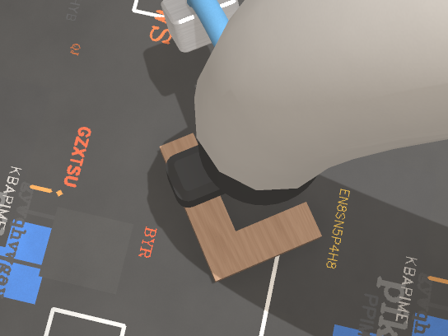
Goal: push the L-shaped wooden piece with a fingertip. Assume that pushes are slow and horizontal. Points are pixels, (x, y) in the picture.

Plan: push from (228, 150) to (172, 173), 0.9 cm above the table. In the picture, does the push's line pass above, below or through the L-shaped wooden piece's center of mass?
Above it

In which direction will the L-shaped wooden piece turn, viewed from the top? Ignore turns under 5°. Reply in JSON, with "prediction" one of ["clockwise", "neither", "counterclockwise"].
{"prediction": "counterclockwise"}
